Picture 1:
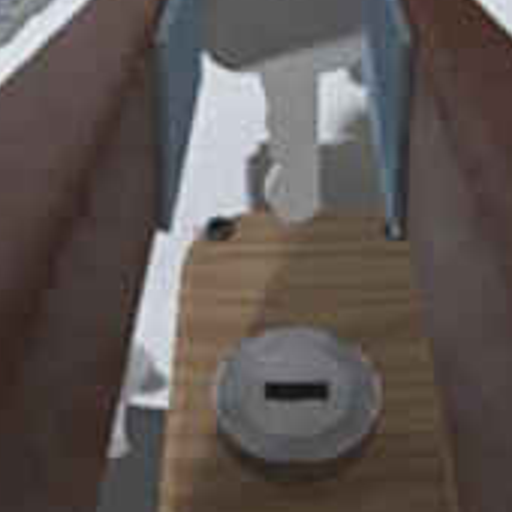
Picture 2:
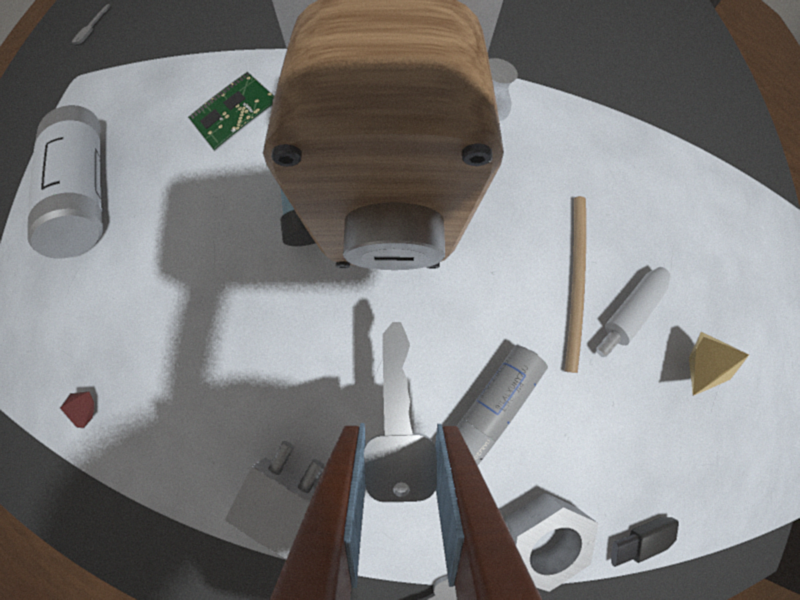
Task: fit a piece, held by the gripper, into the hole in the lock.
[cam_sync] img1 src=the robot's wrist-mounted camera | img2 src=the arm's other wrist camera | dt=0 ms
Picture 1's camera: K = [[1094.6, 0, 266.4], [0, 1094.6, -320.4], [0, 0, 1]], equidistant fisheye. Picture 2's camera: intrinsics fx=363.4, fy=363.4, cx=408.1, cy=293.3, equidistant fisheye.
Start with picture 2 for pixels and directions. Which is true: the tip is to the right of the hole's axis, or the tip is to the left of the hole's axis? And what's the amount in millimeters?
0.6 mm right

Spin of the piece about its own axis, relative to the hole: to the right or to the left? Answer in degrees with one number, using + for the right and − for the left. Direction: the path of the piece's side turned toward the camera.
0

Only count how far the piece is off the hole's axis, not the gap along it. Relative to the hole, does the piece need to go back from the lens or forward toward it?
Forward toward the lens, 20.8 mm.

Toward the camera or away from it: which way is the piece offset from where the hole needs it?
Away

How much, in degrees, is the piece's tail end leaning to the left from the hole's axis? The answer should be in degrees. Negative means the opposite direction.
-1
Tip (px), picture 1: (291, 216)
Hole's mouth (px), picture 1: (296, 391)
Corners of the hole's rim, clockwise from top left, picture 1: (263, 381), (329, 381), (329, 401), (263, 401)
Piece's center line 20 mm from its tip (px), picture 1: (287, 115)
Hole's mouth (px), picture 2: (394, 258)
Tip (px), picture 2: (396, 322)
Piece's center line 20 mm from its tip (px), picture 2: (398, 401)
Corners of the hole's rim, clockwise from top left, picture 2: (373, 256), (414, 256), (413, 260), (374, 260)
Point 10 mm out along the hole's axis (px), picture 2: (394, 307)
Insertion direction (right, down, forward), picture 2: [-0.01, -0.98, 0.18]
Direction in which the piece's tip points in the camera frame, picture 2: [-0.03, -0.98, 0.18]
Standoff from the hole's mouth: 10.9 mm
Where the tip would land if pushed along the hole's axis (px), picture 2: (396, 280)
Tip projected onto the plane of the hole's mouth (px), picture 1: (291, 262)

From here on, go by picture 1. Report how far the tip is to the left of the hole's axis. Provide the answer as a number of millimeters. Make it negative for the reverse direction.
+0.7

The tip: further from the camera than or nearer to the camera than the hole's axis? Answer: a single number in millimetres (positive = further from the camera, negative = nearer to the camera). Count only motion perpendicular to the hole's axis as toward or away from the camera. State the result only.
+20.8

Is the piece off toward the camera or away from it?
away
